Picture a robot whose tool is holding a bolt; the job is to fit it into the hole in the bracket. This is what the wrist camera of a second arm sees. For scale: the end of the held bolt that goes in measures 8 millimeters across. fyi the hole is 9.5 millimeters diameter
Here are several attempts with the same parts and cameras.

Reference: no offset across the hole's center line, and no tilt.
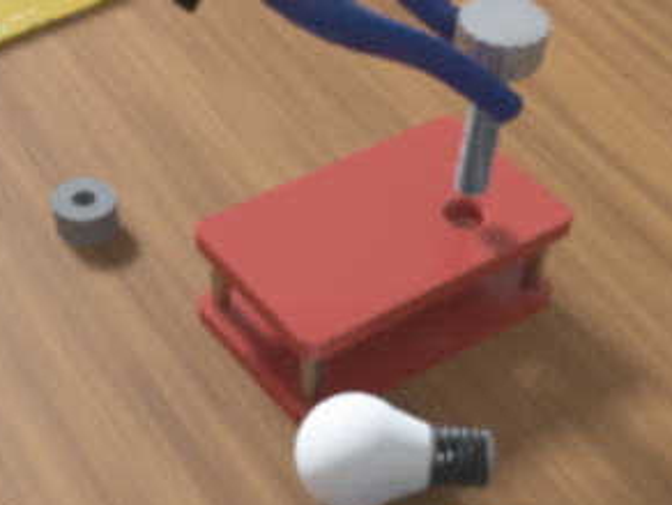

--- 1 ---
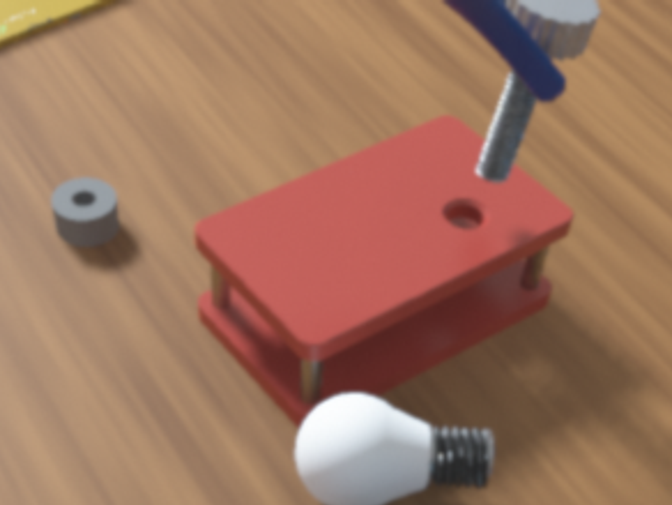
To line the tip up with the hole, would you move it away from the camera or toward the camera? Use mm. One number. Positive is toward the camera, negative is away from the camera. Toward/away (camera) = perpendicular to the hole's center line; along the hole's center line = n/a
2.2
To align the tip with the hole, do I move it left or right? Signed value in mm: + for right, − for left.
-4.2
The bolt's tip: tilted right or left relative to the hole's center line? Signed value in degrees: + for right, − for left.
-7
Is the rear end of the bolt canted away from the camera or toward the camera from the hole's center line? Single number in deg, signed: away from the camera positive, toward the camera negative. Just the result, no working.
6
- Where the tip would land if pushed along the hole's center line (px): (484, 210)

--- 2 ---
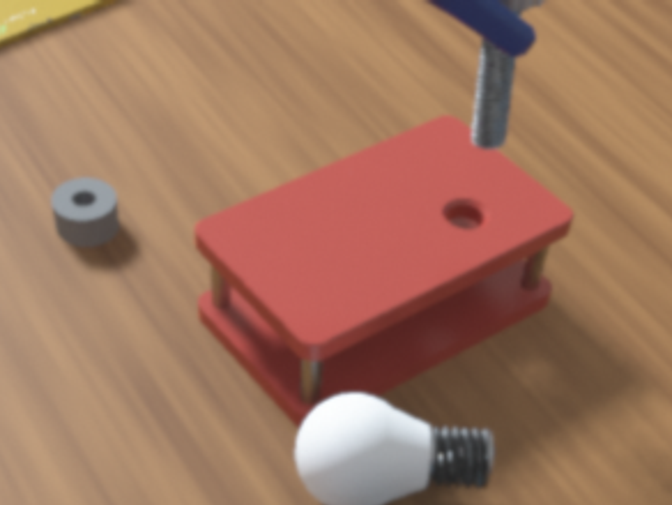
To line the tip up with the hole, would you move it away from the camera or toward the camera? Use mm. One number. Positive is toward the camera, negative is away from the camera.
-0.5
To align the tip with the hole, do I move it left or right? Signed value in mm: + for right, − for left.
-1.9
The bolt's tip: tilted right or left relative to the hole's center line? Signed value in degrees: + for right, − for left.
5
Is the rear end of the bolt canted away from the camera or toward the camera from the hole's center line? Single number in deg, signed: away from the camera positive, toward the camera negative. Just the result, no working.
4
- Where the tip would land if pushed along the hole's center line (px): (473, 215)

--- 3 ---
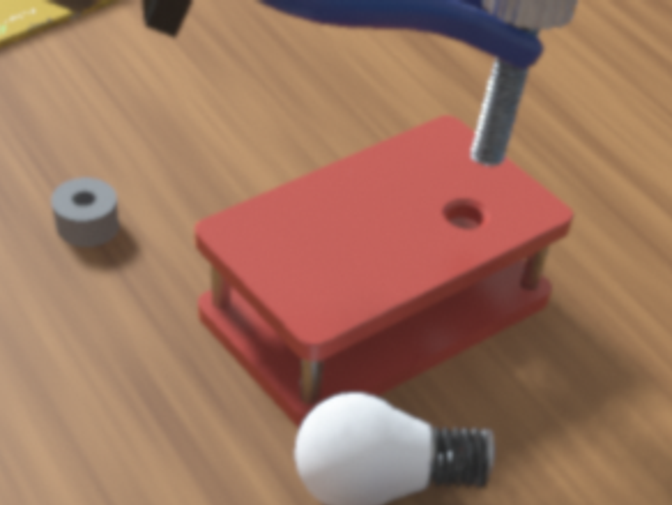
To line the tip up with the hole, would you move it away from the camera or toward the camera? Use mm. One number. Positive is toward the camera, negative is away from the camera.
-0.1
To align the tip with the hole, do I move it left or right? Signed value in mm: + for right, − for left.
-2.3
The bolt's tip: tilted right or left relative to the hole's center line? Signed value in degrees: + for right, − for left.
-3
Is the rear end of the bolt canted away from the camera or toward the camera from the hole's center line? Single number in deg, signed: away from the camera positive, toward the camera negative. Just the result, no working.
9
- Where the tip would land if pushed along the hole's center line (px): (475, 215)

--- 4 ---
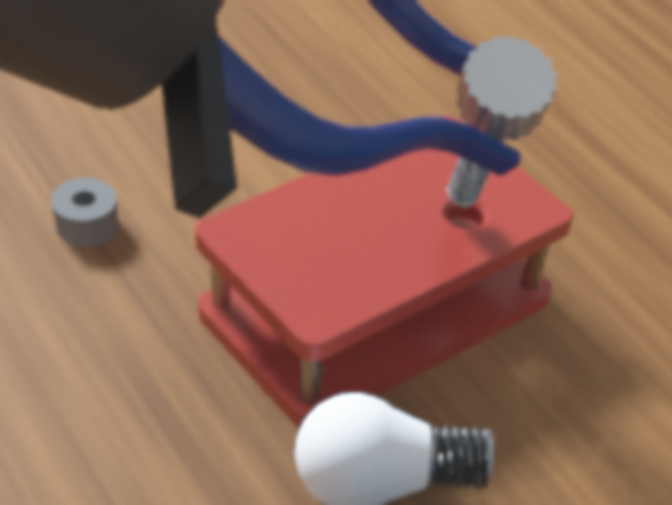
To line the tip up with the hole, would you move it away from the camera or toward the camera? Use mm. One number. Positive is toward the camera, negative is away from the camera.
-0.6
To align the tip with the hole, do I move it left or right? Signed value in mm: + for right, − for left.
1.6
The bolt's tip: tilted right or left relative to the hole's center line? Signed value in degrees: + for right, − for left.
-7
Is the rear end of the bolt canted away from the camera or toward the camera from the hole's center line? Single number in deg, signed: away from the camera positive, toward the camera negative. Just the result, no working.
-18
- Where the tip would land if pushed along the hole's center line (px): (459, 214)

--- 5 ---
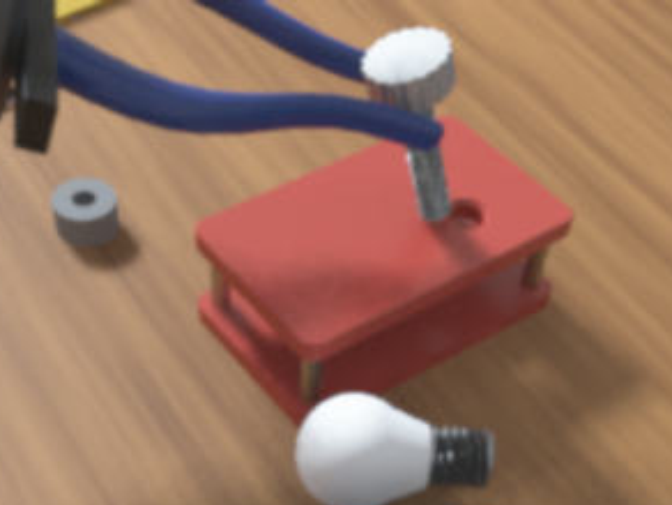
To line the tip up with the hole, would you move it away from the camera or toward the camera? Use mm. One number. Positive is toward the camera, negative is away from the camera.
-2.9
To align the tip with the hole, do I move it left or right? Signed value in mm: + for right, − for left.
7.3
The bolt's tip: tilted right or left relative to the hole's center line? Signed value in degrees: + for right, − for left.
16
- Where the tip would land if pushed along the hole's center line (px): (434, 216)

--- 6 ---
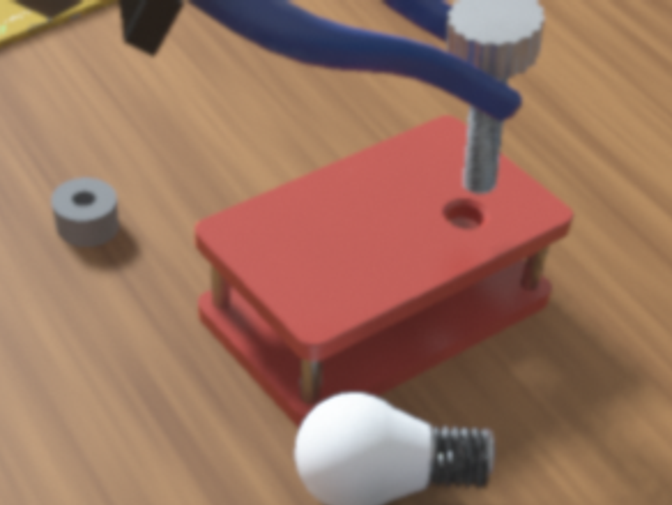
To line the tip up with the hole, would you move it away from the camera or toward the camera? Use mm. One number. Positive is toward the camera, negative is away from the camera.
-3.6
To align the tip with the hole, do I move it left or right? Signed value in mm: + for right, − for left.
-1.9
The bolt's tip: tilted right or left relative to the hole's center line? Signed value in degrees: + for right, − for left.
5
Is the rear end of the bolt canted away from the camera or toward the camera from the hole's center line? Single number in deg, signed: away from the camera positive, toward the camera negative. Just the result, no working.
-3
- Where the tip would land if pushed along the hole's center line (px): (471, 224)

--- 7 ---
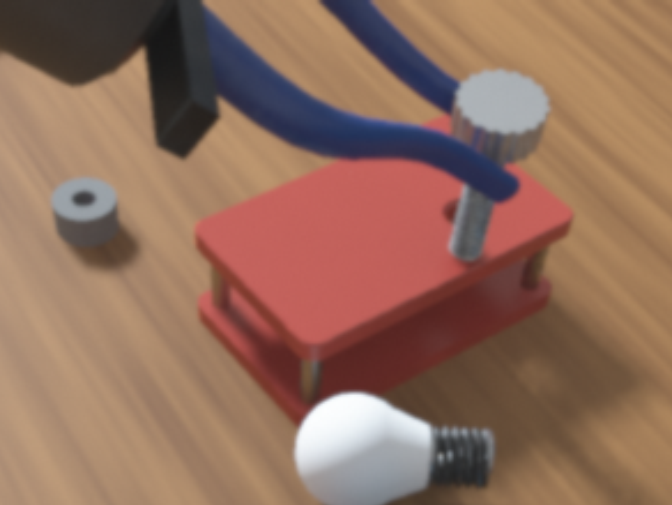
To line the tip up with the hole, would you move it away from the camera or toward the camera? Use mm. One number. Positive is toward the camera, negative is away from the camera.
-13.9
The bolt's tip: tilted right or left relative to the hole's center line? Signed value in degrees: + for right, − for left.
-2
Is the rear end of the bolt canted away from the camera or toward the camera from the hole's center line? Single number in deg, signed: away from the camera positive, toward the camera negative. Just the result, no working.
-5
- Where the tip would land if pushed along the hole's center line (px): (465, 252)
